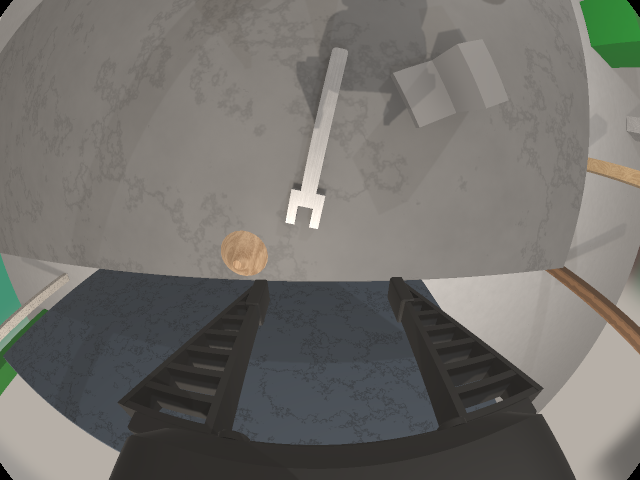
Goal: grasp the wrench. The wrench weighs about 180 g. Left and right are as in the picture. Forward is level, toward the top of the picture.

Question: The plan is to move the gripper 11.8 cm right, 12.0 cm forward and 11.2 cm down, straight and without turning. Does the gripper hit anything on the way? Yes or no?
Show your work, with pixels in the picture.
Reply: Path of the gripper's tip: [329, 289] to [457, 89]
Height above the table: 13.8 cm to 2.6 cm
After 16.2 cm, a finger hits the stepped solid steel block at [482, 108].
Answer: Yes

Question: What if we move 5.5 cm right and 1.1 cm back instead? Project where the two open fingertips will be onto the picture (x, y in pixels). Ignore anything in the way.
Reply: [390, 308] and [480, 298]

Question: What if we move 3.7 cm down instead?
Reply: [280, 253] and [372, 252]

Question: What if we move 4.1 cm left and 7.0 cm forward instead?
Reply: [161, 131] and [287, 112]

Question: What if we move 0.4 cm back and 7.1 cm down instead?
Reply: [288, 238] and [362, 237]
